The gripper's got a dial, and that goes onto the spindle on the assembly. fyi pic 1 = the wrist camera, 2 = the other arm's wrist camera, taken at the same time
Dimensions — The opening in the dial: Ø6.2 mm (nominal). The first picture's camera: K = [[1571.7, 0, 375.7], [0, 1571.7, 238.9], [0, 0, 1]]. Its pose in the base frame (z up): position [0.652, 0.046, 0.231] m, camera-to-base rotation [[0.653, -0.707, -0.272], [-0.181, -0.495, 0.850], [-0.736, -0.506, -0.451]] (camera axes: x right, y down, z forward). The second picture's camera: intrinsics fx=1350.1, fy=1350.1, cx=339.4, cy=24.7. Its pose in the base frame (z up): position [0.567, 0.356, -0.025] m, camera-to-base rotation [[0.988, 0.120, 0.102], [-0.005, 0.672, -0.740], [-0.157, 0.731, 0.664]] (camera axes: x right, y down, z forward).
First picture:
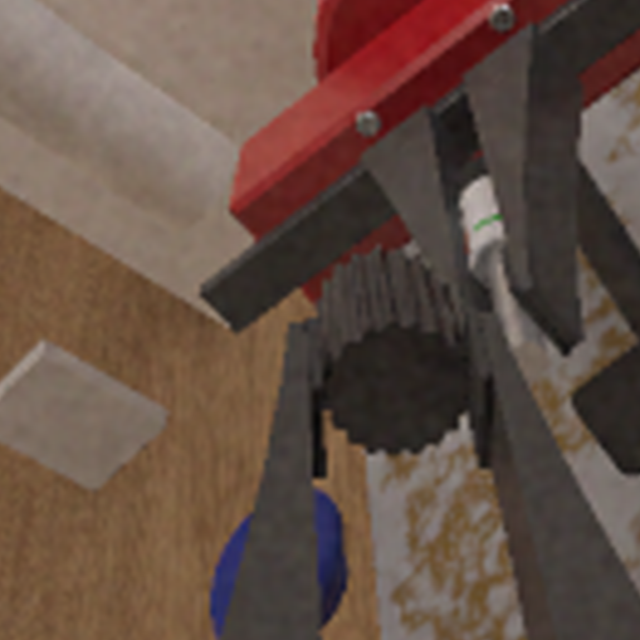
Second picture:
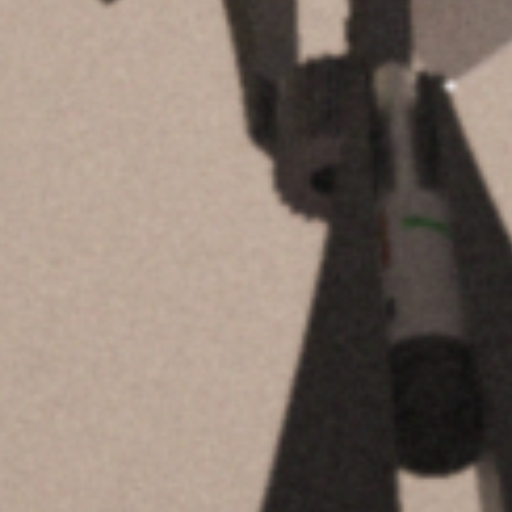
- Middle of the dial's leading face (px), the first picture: (383, 310)
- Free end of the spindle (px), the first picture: (527, 362)
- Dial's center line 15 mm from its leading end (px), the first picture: (393, 362)
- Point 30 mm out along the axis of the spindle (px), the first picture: (553, 476)
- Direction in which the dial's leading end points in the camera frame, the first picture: [-0.07, -0.38, 0.92]
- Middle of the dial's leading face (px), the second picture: (329, 180)
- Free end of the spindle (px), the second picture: (392, 80)
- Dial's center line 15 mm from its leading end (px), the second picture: (330, 123)
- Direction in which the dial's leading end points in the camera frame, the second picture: [-0.01, 0.53, -0.85]
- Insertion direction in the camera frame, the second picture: [0.03, 0.49, -0.87]
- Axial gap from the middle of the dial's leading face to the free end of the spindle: 1 mm
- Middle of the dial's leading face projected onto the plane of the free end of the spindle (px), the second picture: (329, 183)
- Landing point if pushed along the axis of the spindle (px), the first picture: (383, 308)

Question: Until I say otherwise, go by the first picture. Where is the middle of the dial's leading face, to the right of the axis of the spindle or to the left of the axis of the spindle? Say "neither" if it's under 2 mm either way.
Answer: Left

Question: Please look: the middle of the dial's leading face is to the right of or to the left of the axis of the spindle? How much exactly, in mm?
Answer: Left, 18 mm

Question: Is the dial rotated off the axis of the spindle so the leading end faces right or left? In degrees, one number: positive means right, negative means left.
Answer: -3

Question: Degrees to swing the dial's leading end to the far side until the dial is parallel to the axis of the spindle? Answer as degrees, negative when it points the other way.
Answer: 1

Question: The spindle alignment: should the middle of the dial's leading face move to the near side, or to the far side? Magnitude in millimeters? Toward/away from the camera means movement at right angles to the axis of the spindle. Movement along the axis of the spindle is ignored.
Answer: Far side, 11 mm
